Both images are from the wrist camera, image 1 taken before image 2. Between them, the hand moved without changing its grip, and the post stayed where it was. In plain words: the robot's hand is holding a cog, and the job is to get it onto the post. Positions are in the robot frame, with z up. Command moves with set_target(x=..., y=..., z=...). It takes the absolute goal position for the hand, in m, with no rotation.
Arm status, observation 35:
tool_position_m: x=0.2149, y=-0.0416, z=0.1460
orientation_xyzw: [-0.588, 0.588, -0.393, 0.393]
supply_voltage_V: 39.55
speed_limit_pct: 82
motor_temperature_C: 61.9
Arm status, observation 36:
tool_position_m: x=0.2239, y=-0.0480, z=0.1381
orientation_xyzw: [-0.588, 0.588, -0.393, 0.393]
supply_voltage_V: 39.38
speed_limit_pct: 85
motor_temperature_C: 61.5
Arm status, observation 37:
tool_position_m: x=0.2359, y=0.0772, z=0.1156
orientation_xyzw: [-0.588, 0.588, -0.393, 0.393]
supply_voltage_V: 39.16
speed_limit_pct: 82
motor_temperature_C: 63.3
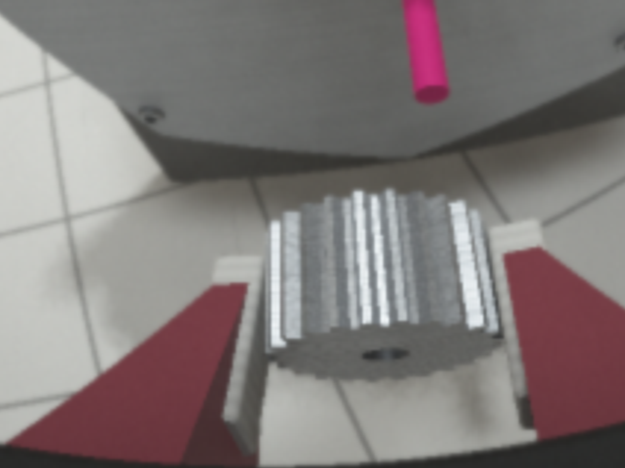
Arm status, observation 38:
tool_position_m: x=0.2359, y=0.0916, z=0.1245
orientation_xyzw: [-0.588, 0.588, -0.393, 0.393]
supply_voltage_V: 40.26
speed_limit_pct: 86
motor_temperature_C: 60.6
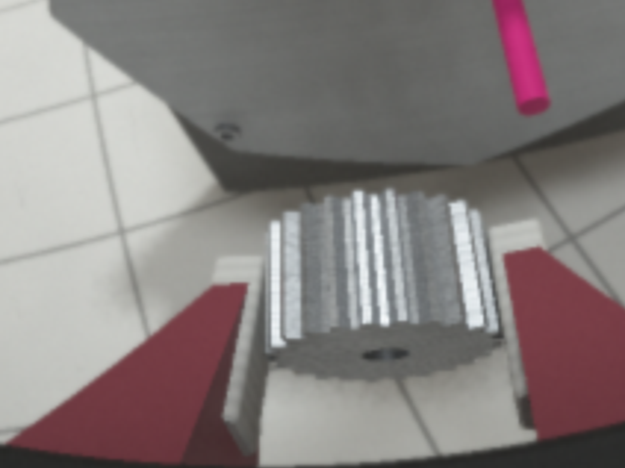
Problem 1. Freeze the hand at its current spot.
set_target(x=0.2359, y=0.0916, z=0.1245)

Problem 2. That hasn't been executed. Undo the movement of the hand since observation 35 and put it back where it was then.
set_target(x=0.2149, y=-0.0416, z=0.1460)
